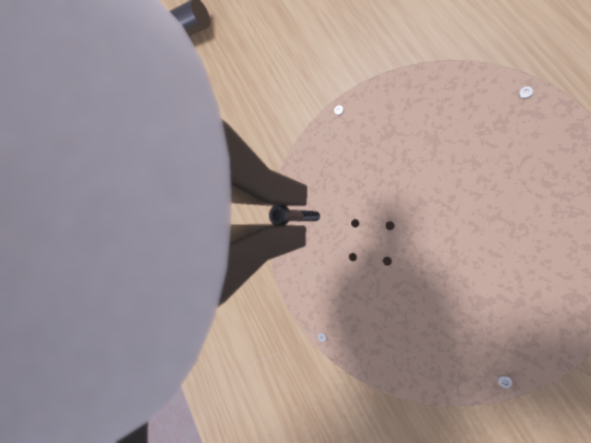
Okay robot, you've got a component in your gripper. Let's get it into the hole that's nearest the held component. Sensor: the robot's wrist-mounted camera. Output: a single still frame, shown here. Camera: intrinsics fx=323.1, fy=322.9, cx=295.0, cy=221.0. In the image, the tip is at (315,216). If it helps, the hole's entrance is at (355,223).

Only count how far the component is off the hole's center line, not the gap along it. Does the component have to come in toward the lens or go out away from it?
out
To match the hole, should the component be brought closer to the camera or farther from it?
Farther
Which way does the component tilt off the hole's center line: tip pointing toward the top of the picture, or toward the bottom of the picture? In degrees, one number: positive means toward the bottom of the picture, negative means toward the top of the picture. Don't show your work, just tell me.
-2
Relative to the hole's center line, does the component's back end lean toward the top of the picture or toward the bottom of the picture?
Down
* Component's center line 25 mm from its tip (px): (281,215)
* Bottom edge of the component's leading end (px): (315,221)
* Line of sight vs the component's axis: 24 degrees
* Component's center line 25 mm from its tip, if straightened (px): (282,211)
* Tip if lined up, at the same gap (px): (309,218)
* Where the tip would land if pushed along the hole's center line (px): (359,221)
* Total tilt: 2 degrees
